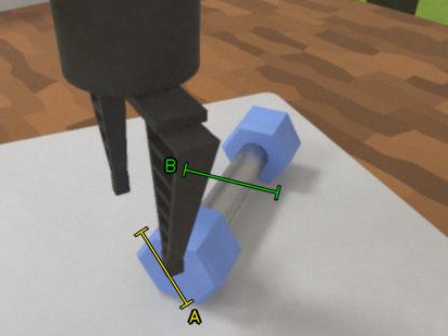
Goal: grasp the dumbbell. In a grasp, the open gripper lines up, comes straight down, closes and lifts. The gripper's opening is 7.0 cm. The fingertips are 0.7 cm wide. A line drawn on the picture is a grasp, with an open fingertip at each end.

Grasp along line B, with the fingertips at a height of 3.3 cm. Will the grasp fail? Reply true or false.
true
